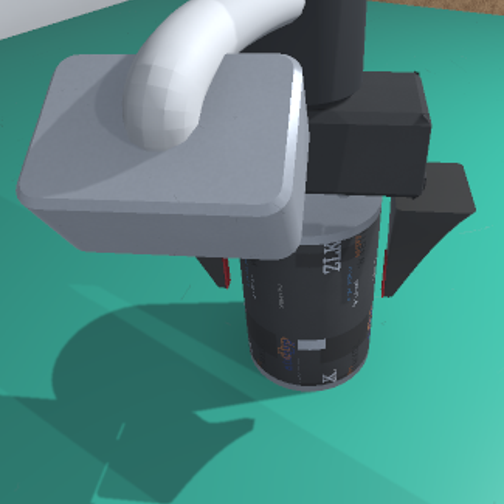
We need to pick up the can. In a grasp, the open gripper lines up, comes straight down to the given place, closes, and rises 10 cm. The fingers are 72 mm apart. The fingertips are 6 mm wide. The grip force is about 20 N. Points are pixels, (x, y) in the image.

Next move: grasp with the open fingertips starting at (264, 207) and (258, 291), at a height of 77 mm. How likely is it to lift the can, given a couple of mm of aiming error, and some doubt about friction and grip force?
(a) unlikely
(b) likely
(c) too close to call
c
